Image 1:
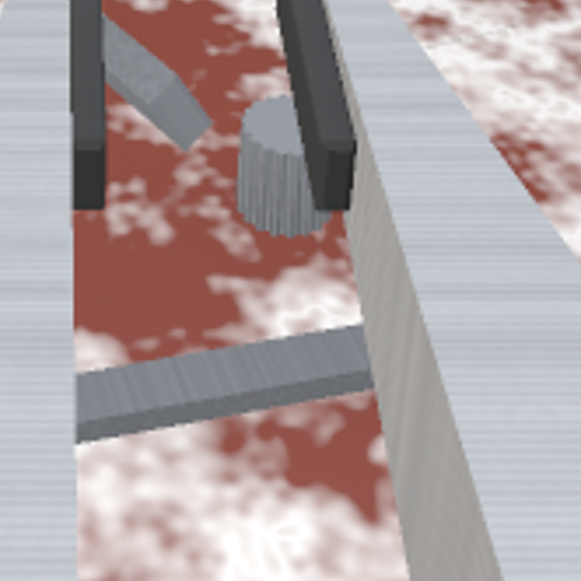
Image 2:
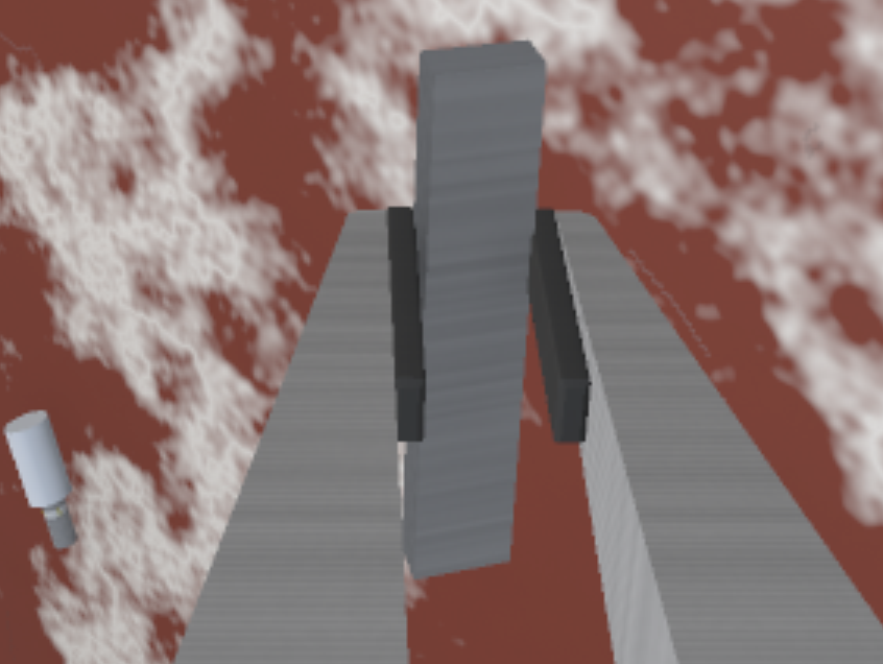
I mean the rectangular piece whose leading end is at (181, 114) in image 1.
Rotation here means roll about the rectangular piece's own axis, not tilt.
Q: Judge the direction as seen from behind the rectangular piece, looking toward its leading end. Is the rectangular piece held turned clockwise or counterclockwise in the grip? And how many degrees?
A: Counterclockwise, 14 deg

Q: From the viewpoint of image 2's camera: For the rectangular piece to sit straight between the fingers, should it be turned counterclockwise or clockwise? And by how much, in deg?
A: Clockwise, 14 deg

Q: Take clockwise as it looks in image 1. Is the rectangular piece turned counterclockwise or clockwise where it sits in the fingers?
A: Clockwise
